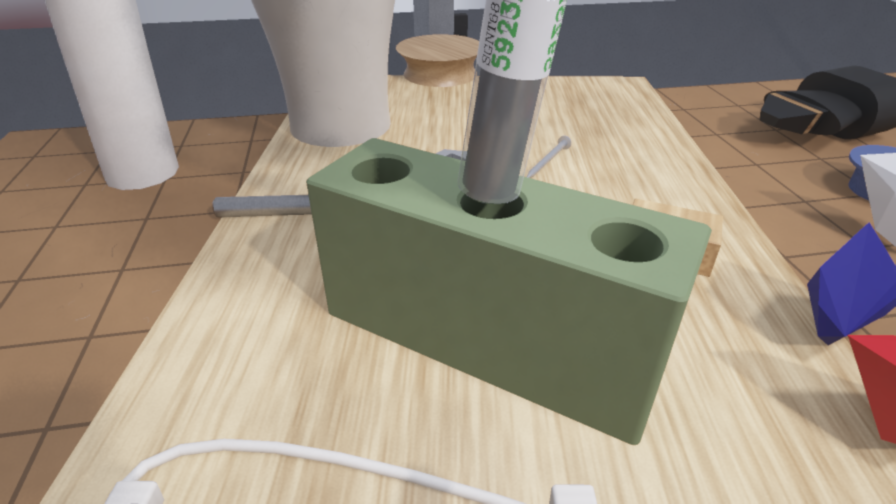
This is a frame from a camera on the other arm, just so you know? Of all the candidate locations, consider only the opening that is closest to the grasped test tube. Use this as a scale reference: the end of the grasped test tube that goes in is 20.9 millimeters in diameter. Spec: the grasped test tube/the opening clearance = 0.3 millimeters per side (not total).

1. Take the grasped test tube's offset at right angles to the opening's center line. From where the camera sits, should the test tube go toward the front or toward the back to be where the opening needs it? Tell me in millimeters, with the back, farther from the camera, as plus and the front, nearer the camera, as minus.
+1.2 mm
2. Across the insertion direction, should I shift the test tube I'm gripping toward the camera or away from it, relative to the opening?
I should shift it away from the camera.
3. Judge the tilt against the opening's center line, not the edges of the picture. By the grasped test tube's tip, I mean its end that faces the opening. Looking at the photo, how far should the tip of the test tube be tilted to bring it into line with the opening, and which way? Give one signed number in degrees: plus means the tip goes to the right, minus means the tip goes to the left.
7°
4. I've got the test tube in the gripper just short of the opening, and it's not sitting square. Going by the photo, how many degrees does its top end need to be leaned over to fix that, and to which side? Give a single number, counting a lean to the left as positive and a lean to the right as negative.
7°
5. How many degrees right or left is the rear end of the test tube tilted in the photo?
7° right.
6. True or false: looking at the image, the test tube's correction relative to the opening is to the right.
True
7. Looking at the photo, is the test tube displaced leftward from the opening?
Yes
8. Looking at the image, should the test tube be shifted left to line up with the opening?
No
